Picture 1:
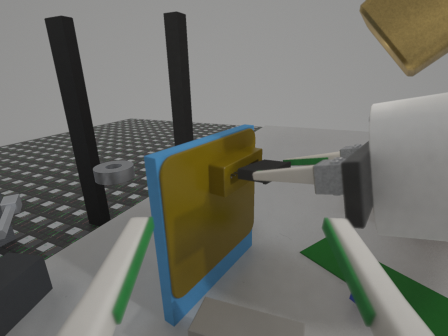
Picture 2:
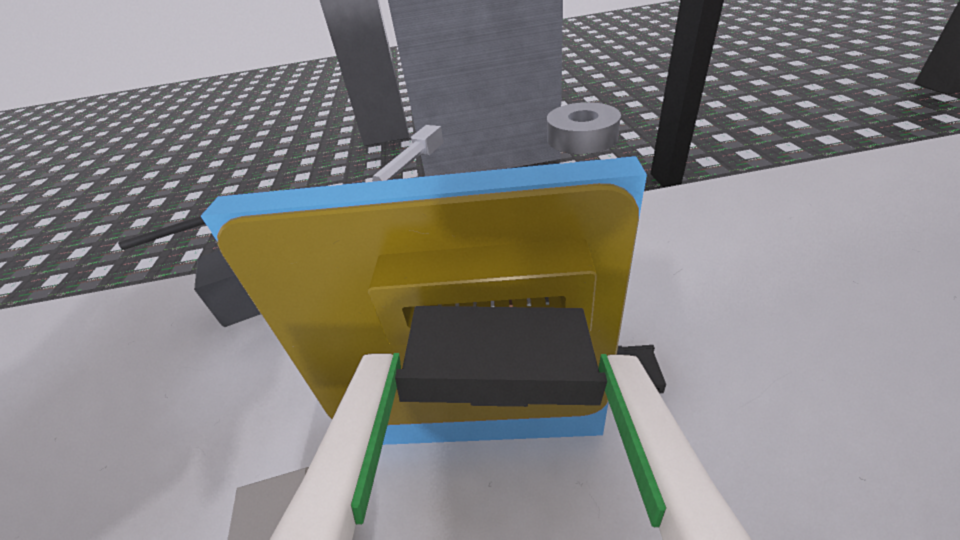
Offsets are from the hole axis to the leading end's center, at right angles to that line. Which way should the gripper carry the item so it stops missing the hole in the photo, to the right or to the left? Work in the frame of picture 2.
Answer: It should carry it to the left.

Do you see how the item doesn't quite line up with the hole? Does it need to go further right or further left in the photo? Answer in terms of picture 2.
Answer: It needs to go further left.

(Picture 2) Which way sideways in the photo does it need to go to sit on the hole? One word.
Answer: left

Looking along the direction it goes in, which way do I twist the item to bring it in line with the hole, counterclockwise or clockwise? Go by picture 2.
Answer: Twist it 6° counterclockwise.

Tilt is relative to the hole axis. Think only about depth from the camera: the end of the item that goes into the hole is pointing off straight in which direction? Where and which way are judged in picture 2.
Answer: Away from the camera

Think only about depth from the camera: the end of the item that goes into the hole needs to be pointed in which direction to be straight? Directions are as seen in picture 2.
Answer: Toward the camera

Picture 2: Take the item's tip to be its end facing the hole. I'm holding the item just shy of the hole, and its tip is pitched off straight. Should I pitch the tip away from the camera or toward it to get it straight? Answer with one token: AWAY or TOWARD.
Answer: TOWARD

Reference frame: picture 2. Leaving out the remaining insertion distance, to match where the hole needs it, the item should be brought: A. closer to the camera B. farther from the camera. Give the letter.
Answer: B
